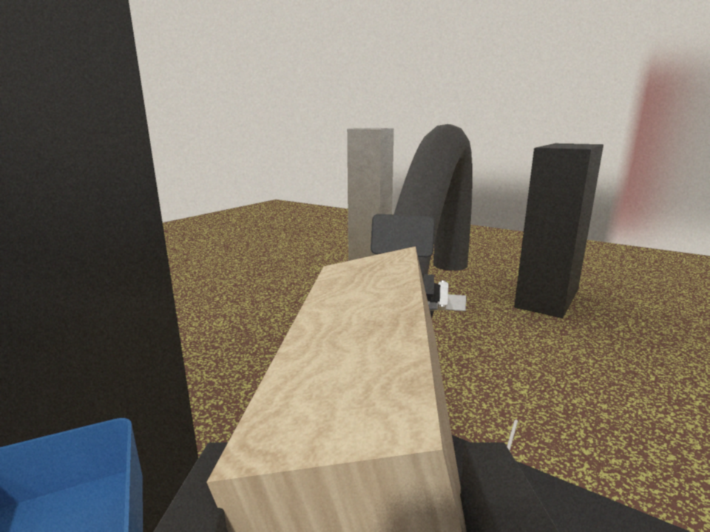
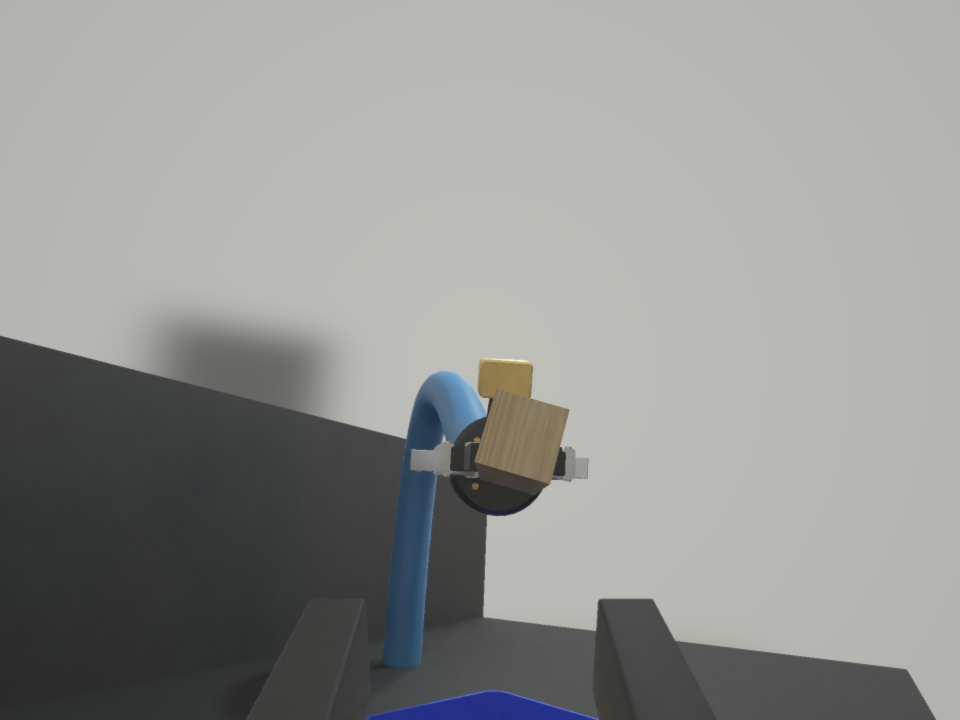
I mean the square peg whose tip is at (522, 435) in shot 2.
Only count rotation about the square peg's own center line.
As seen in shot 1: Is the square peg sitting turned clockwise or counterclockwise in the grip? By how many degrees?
14 degrees counterclockwise
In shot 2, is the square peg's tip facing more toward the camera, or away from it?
toward
